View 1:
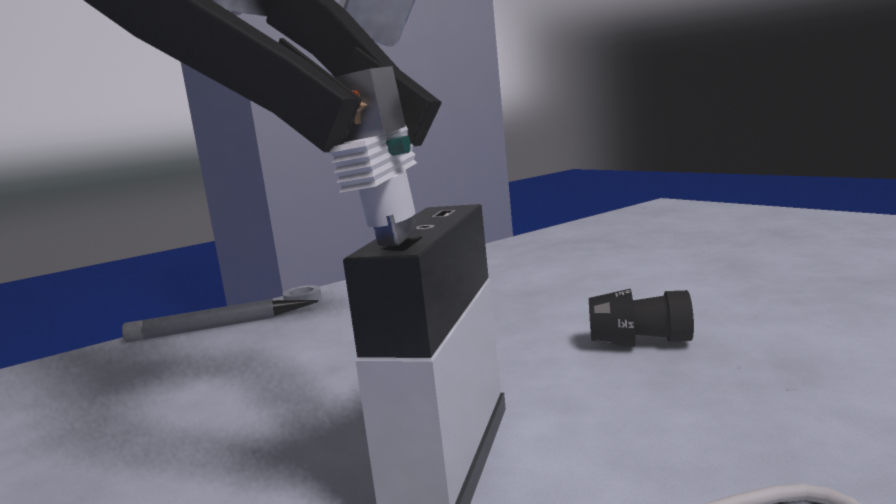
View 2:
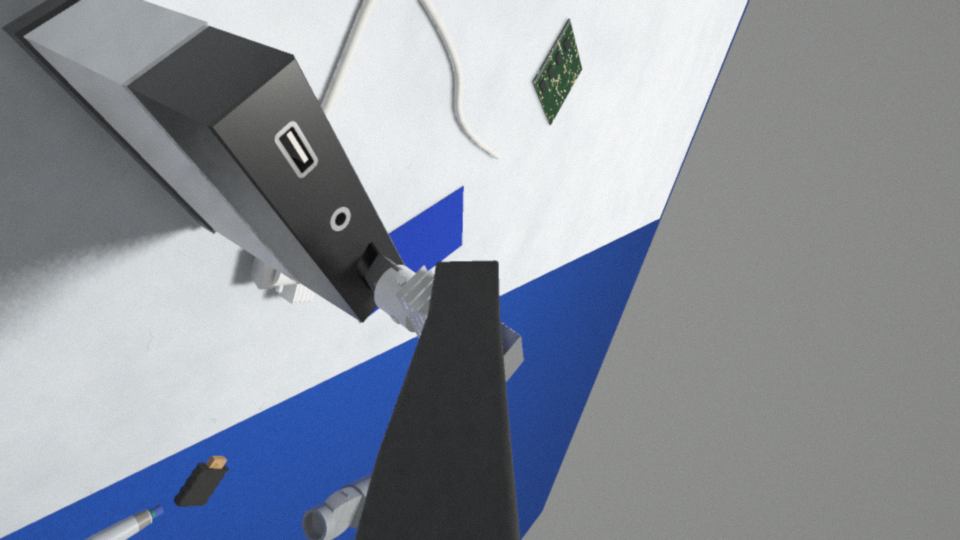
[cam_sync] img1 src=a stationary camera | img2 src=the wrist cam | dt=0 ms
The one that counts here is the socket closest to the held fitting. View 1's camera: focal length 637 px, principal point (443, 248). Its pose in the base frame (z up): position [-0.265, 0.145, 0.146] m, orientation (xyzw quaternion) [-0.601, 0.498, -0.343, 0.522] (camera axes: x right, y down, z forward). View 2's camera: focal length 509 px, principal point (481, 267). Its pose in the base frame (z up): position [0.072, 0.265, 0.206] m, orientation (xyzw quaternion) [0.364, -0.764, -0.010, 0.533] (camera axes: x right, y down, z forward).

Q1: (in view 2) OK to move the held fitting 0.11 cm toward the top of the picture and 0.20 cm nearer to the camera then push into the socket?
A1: Not yet. Swing the held fitting's rear end 6° toward the top of the picture, pivoting on its tip. Then make that move, and slide it straight in.
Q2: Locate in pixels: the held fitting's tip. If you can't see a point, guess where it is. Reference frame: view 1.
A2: (396, 238)
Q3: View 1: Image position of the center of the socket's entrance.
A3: (400, 244)
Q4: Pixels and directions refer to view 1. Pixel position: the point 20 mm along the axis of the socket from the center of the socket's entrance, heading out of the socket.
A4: (393, 186)
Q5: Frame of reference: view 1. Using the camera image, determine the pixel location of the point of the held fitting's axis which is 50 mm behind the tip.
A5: (360, 90)
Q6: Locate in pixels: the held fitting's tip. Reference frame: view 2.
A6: (378, 276)
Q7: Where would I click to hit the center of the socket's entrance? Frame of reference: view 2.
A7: (372, 269)
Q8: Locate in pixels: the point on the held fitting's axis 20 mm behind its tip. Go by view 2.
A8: (420, 307)
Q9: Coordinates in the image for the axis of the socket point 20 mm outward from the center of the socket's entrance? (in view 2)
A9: (416, 294)
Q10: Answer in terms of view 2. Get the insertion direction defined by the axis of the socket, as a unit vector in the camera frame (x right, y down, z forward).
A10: [-0.81, -0.40, 0.43]
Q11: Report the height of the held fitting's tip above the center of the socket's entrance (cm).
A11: 0.24 cm
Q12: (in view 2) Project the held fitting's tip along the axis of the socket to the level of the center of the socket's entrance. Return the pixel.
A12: (373, 274)
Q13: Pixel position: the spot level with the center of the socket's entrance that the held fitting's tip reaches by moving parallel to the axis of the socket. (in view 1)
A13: (397, 245)
